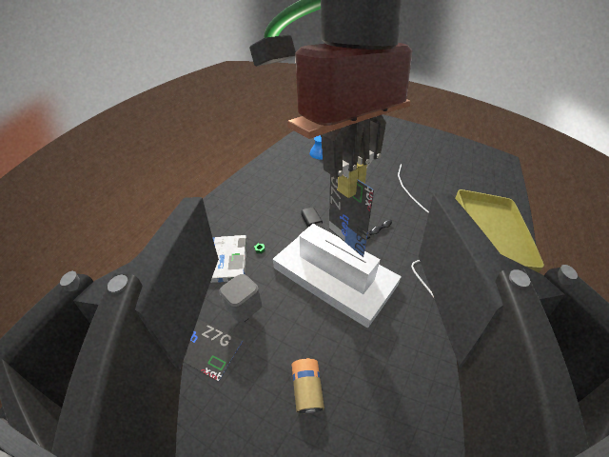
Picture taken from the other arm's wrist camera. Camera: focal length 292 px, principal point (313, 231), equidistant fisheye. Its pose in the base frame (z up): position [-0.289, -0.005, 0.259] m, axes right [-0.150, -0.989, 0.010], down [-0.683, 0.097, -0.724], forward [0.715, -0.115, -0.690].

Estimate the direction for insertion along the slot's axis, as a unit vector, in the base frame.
[0.00, 0.00, -1.00]

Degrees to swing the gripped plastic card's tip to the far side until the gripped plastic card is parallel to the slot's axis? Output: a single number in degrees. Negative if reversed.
-2

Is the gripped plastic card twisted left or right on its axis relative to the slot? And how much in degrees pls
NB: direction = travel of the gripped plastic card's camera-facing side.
14° left

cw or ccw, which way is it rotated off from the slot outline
cw

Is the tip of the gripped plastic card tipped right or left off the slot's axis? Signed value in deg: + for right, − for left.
1

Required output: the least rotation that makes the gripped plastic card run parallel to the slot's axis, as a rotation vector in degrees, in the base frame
[2, 1, 0]

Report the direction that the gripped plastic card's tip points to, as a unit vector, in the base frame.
[0.02, -0.03, -1.00]

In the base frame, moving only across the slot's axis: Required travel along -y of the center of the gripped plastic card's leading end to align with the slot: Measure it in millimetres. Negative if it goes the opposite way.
1.4

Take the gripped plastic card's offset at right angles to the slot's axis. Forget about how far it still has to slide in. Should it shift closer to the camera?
No

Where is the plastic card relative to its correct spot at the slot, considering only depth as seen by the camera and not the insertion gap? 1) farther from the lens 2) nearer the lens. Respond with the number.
2
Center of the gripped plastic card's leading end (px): (345, 242)
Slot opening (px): (345, 251)
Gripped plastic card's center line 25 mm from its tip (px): (347, 225)
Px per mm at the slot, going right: 0.9
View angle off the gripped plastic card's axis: 43°
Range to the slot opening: 32.6 cm
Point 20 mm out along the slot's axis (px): (346, 238)
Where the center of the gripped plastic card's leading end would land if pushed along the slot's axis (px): (344, 252)
